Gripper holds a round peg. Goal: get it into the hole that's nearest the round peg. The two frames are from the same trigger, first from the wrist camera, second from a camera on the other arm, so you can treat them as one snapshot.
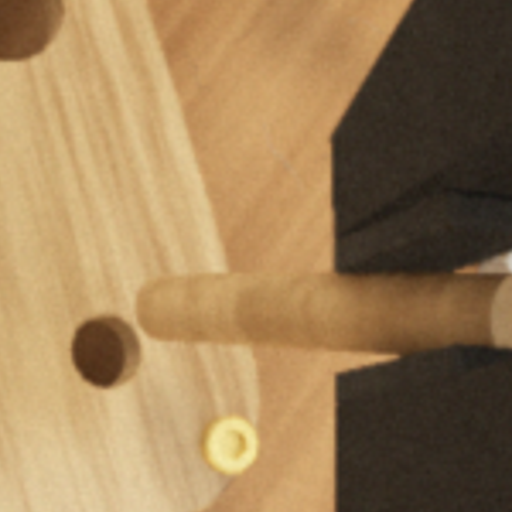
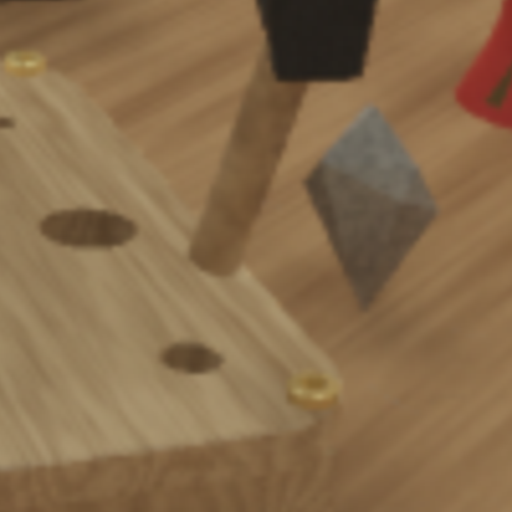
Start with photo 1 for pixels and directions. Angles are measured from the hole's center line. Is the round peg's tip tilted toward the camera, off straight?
Yes.

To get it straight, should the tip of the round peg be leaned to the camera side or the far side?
Lean it 11.3° to the far side.

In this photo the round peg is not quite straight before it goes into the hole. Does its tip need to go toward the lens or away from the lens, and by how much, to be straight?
Away from the lens, 11.3°

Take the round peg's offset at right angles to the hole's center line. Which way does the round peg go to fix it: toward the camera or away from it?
Toward the camera, 2.5 mm.

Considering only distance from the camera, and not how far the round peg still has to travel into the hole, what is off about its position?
It is too far from the camera

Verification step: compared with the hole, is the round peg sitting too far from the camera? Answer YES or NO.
YES

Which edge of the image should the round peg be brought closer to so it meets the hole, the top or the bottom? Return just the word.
bottom

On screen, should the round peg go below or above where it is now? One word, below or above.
below

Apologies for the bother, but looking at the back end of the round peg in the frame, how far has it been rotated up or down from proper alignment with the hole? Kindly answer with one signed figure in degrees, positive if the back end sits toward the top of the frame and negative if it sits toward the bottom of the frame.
-11.1°
